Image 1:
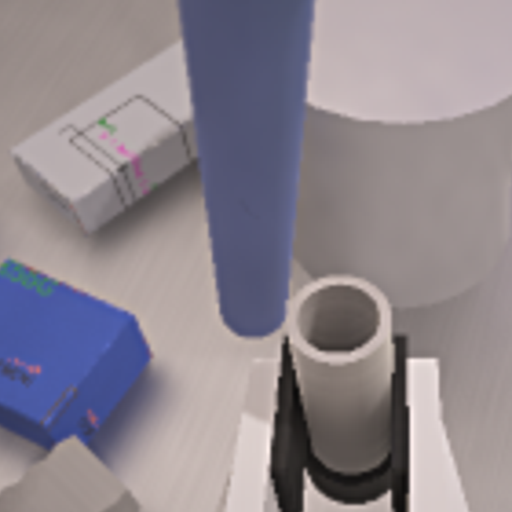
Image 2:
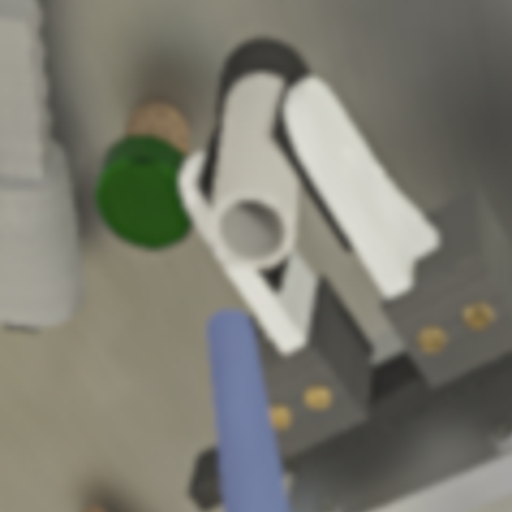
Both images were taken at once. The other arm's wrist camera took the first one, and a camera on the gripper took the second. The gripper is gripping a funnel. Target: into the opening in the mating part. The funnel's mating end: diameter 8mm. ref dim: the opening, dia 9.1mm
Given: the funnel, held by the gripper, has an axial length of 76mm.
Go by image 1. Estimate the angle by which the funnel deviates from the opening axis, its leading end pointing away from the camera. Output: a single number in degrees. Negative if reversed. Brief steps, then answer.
Leading end at (253, 309)
30 mm back along its center line: (248, 75)
If it were straight, that would be at (182, 42)
The difference has a component of 36.4 px toward the camera
At about 10.51 px/mm, that's 36.4 / 10.51 = 3.5 mm
Its back end leans asin(3.5 / 30) = 7° that way, so its leading end points away from the camera
Answer: 7

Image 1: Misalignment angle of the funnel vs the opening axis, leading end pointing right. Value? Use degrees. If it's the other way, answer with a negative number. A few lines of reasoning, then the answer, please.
Leading end at (253, 309)
30 mm back along its center line: (248, 75)
If it were straight, that would be at (182, 42)
The difference has a component of 60.0 px right
At about 15.7 px/mm, that's 60.0 / 15.7 = 3.8 mm
Its back end leans asin(3.8 / 30) = 7° that way, so its leading end points left
Answer: -7

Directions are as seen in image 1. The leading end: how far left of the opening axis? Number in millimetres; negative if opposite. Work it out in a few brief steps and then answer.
Leading end at (253, 309), opening at (338, 318)
Gap along the axis ≈ 9.4 mm
Pushed straight in, it lands at (267, 360)
Its miss has a component of 78.1 px left
Scale that way ≈ 9.37 px/mm
Offset = 78.1 / 9.37 = 8.3 mm
Answer: 8.3

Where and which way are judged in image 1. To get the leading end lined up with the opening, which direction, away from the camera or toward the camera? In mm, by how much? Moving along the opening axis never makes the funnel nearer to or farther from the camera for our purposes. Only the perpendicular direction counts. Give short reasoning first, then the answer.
Image 1: leading end at (253, 309), opening at (338, 318)
Image 2: leading end at (229, 329), opening at (252, 230)
Let g be the gap along the axis, d the offset away from image 1's camera, and s the offset to the right in image 1
s ≈ -8.3 mm
In image 1 it looks 1.7 mm out along the axis: 0.57 g + 0.82 d + 0.07 s = 1.7
In image 2 it looks 12.7 mm out along the axis: 0.56 g - 0.47 d - 0.68 s = 12.7
Solving: g = 9.4 mm, d = -3.8 mm
Answer: away, 3.8 mm

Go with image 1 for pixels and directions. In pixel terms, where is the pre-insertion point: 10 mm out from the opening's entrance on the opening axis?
(332, 260)

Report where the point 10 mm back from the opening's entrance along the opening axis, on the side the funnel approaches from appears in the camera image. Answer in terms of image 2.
(247, 277)

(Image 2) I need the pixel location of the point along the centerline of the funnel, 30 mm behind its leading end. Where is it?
(253, 488)

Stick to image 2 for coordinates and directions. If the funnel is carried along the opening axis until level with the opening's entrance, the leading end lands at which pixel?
(234, 285)

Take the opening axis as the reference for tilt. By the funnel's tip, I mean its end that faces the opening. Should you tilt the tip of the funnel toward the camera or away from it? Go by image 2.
toward

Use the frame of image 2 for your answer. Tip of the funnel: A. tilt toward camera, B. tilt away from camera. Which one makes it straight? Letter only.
A
